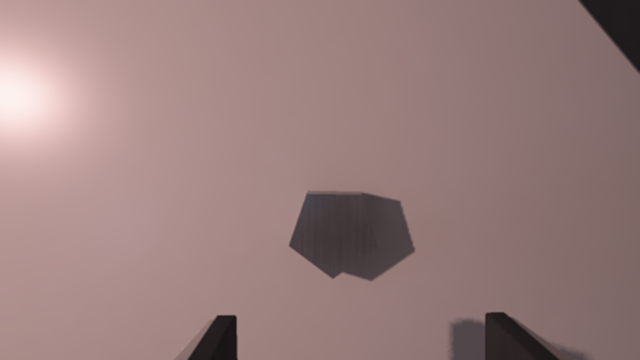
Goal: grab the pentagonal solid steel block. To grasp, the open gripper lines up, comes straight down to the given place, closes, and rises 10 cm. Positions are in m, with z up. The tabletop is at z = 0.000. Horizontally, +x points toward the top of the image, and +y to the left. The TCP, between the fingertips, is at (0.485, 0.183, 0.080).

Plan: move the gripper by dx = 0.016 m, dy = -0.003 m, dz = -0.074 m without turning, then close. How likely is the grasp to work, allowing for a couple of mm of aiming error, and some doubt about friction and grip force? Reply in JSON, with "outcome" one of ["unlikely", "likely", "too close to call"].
{"outcome": "likely"}

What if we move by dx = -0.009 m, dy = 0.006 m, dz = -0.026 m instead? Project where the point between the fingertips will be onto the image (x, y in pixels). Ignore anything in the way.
(335, 343)

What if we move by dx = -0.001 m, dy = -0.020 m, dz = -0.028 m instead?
(412, 319)
